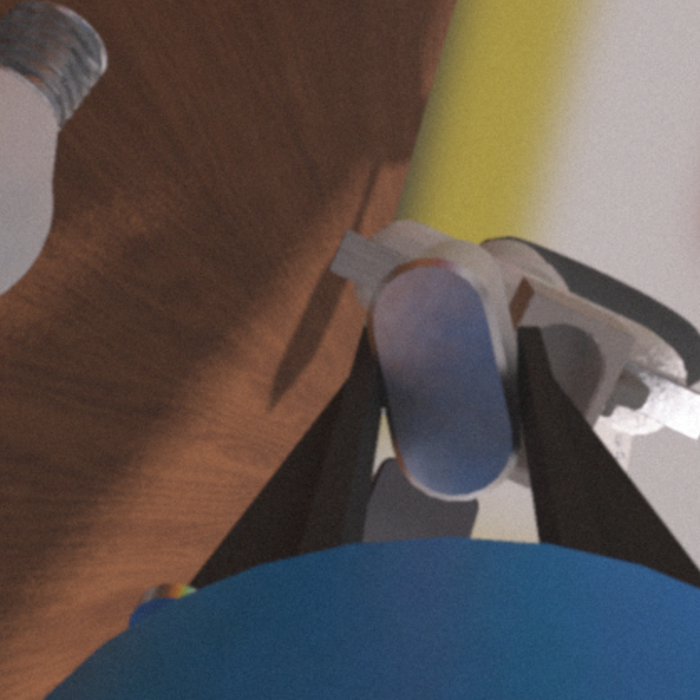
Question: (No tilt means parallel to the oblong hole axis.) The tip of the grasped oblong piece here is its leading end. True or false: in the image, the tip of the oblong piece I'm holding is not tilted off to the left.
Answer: True
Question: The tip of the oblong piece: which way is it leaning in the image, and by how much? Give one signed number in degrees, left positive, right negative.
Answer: -5°
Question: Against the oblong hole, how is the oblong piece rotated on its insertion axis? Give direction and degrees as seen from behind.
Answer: Anticlockwise 37°
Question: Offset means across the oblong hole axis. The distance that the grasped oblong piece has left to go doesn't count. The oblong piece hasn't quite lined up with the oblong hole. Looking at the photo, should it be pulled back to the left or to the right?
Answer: It should be pulled back to the right.
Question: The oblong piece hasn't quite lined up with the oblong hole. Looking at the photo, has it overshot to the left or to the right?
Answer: It has overshot to the left.
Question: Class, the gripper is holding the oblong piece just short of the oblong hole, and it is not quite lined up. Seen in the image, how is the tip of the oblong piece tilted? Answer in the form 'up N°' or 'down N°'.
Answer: down 2°
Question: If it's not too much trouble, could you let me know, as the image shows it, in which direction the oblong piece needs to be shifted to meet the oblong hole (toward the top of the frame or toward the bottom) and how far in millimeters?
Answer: Toward the bottom of the frame, 22.9 mm
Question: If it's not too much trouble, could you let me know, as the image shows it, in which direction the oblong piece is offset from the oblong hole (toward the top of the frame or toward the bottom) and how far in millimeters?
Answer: Toward the top of the frame, 22.9 mm
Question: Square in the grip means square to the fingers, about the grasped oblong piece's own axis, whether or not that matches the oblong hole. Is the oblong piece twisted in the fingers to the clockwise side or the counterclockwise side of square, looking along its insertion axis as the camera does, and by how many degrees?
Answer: the counterclockwise side, 13 degrees
